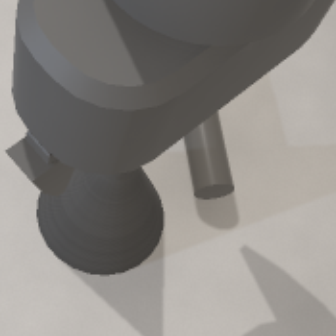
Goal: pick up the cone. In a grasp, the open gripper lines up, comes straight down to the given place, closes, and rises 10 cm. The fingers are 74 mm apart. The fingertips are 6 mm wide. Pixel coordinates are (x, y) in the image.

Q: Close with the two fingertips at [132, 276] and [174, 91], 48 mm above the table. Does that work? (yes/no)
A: no
